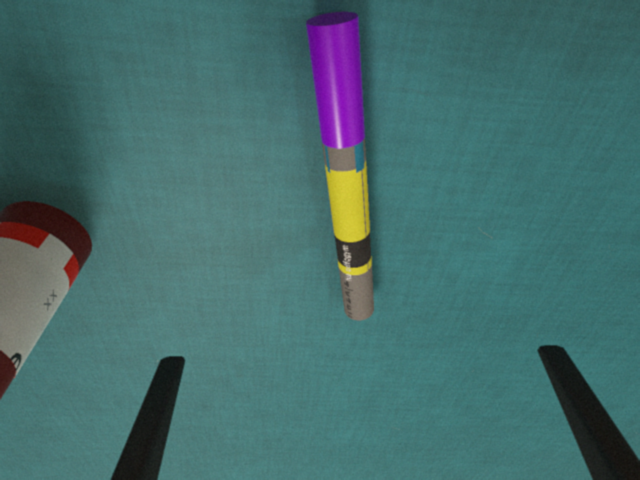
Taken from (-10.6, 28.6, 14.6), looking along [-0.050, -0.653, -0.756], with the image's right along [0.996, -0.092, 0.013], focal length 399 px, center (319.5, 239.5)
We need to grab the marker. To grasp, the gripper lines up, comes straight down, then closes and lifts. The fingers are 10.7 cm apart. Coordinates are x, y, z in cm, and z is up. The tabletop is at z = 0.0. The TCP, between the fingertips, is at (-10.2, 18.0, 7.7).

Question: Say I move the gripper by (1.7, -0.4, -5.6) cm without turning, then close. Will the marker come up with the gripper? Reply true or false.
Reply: false

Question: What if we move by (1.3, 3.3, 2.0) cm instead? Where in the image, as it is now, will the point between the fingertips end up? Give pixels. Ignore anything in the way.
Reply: (426, 345)

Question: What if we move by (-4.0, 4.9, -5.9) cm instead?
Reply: (225, 129)
